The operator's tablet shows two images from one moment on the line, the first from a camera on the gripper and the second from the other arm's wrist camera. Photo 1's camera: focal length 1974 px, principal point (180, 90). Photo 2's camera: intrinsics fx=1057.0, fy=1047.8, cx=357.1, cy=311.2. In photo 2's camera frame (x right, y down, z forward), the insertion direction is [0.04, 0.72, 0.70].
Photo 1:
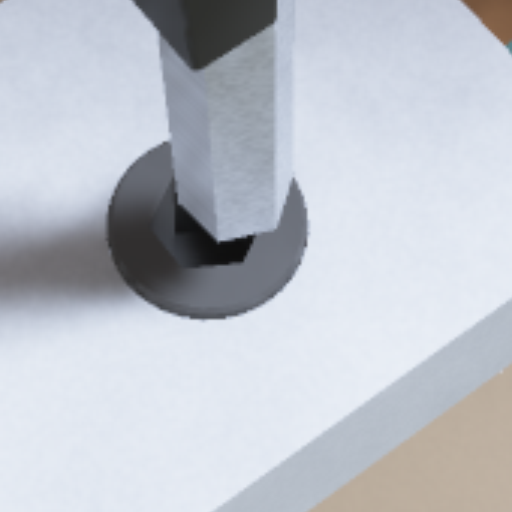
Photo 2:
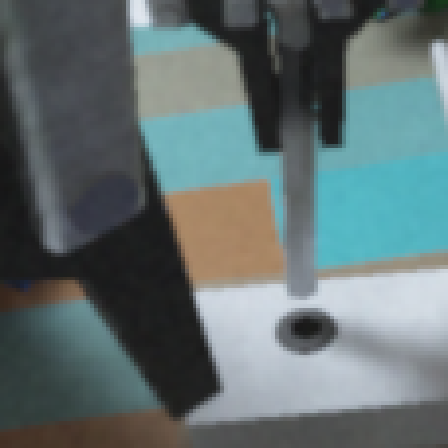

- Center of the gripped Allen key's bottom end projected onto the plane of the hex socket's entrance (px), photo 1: (235, 248)
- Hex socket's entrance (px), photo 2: (305, 327)

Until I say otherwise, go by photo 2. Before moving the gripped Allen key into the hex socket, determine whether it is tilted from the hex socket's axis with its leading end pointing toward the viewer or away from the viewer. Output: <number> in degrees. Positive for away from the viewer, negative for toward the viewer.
-2
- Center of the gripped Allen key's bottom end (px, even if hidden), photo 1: (235, 192)

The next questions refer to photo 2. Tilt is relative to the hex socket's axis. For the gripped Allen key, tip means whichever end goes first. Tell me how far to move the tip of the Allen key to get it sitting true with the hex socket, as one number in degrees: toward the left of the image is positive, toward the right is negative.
-4°

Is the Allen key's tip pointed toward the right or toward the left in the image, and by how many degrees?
Toward the left, 4°
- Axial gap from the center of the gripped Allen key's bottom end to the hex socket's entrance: 11 mm
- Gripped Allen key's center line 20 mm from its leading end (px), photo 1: (229, 82)
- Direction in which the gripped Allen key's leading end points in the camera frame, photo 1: [0.05, 0.44, 0.90]

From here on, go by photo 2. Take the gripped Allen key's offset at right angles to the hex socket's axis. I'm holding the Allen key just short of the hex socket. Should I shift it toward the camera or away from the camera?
I should shift it toward the camera.

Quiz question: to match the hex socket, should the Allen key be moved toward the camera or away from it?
Toward it
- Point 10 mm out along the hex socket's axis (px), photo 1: (206, 165)
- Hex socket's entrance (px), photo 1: (207, 219)
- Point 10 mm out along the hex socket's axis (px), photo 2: (303, 301)
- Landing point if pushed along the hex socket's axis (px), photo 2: (304, 318)

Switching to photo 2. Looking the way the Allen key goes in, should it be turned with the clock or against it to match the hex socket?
With it

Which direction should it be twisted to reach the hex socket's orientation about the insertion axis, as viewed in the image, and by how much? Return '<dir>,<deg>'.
clockwise,7

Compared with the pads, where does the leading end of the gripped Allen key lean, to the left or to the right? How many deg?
Left, 4°
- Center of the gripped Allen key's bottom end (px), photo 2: (301, 291)
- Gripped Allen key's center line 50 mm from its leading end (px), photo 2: (297, 134)
